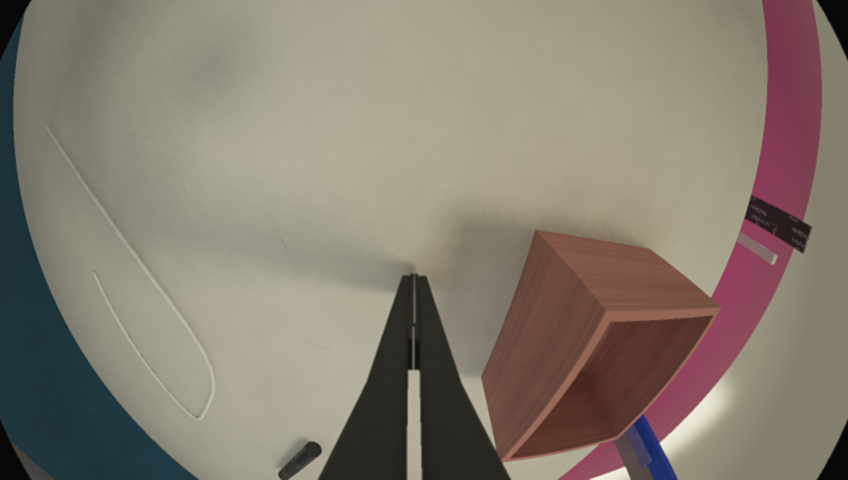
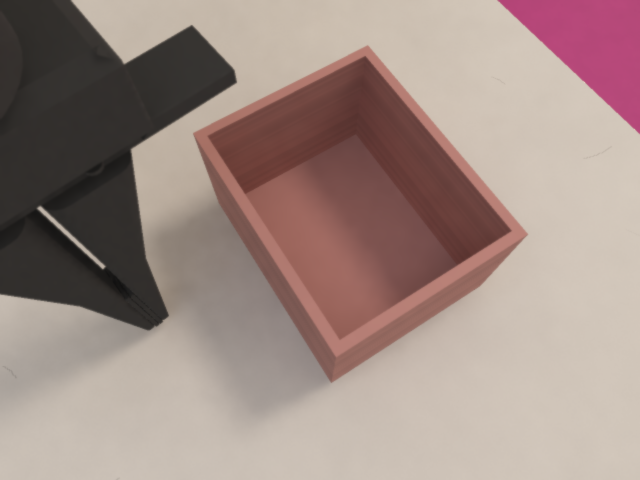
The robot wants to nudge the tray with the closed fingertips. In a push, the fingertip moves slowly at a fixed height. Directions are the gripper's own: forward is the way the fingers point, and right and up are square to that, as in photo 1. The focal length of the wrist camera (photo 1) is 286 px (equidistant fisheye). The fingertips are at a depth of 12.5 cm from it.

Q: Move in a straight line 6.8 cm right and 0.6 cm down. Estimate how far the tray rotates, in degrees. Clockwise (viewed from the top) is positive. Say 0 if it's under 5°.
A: 15

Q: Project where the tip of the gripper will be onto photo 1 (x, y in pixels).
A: [552, 295]

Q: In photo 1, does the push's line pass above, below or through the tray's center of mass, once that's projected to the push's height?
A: Above it

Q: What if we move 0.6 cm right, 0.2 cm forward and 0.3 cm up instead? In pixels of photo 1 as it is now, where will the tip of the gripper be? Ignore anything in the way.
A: [428, 281]

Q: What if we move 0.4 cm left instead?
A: [404, 288]
